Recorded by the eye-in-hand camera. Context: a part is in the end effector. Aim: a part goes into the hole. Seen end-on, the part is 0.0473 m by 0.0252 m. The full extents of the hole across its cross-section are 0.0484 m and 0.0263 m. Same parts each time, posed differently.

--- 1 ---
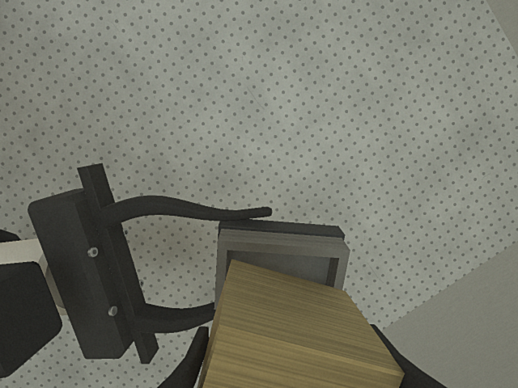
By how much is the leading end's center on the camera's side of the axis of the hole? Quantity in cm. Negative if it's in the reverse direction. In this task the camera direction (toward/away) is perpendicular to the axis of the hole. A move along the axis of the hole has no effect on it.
-0.23
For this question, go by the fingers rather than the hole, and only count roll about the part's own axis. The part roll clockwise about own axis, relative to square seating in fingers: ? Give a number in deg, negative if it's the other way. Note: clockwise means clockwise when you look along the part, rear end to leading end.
18
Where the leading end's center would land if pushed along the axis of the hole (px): (277, 285)
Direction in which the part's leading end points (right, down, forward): [-0.04, -0.12, 0.99]

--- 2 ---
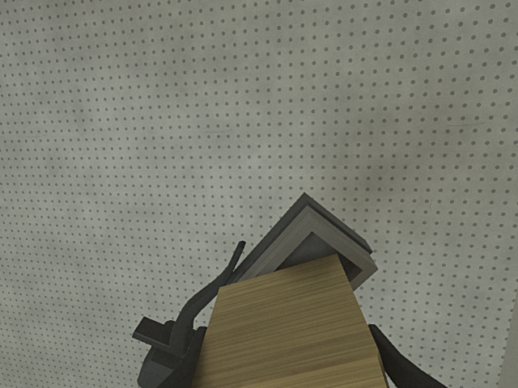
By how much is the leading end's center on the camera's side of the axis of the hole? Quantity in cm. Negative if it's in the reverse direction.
-0.01
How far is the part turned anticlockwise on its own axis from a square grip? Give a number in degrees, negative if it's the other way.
19
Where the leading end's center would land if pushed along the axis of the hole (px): (286, 292)
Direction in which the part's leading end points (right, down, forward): [0.04, -0.30, 0.95]

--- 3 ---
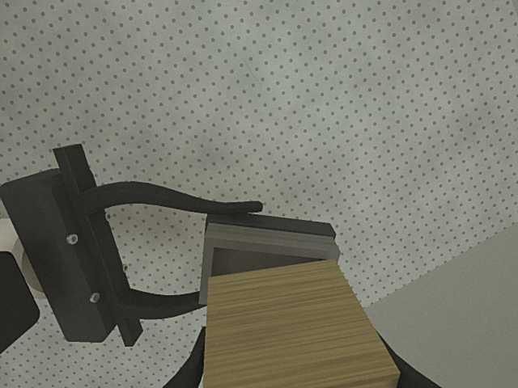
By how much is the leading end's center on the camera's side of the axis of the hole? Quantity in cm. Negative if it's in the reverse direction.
0.22
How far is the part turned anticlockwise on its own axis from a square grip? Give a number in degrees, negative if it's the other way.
3
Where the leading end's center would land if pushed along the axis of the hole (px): (272, 274)
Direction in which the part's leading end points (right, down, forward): [-0.14, -0.44, 0.89]

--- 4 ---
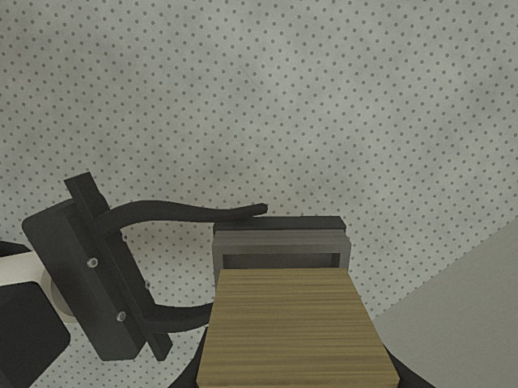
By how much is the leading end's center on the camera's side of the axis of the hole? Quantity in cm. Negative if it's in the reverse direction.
0.00
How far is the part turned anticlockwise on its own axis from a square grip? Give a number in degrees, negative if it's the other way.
0
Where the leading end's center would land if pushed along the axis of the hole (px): (280, 279)
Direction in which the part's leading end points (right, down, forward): [-0.01, -0.36, 0.93]

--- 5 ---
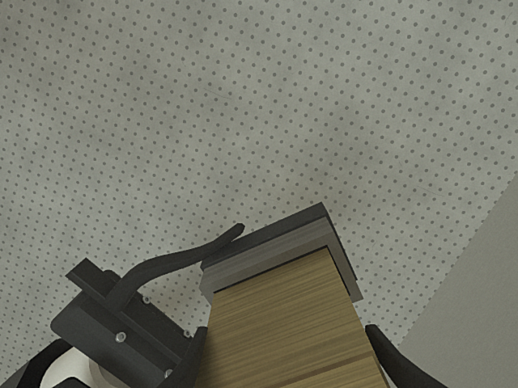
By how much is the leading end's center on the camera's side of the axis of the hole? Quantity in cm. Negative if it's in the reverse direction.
0.01
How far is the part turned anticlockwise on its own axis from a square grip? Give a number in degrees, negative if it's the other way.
25
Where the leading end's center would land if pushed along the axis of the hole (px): (281, 293)
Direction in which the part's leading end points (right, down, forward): [-0.02, -0.35, 0.94]

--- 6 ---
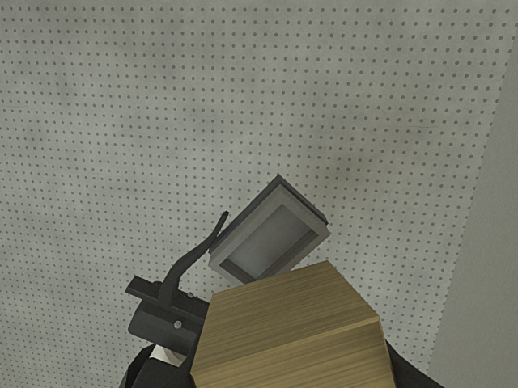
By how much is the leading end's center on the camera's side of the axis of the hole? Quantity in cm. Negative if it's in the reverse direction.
-0.30
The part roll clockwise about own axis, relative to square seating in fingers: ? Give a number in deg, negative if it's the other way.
-15
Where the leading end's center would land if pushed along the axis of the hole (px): (274, 255)
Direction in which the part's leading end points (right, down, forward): [-0.05, -0.08, 1.00]

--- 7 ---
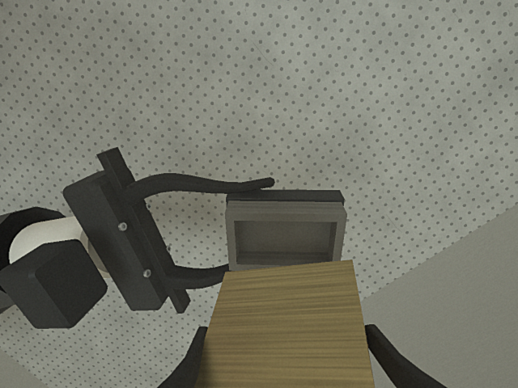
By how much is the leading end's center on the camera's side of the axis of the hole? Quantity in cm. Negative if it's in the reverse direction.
0.17
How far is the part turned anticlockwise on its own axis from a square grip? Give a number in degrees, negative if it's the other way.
17
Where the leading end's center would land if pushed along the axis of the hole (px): (289, 241)
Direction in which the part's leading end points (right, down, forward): [0.14, -0.57, 0.81]

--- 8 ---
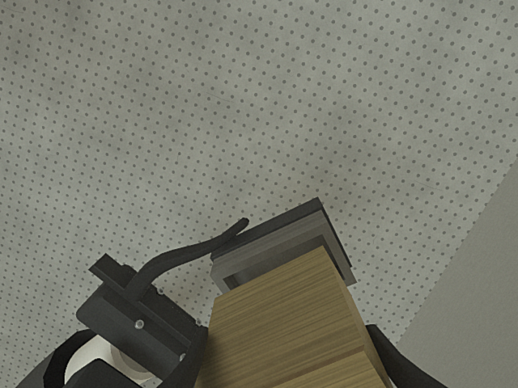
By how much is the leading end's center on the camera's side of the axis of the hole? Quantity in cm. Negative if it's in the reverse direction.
0.32
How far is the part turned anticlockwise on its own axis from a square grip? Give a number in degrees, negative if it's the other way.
30
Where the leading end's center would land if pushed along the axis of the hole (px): (280, 273)
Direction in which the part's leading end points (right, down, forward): [0.00, -0.34, 0.94]
